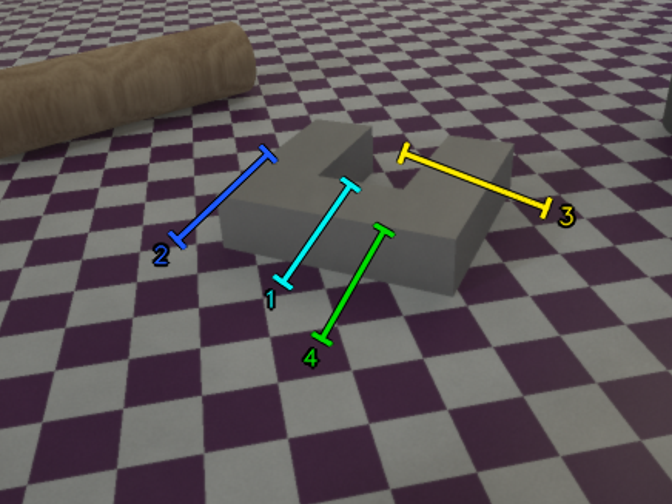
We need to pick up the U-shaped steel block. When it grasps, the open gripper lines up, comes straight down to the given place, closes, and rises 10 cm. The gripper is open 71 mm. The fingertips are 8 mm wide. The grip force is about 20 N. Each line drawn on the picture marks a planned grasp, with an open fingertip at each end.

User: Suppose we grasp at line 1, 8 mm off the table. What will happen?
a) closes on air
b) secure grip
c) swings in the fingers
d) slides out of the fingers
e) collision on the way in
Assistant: e
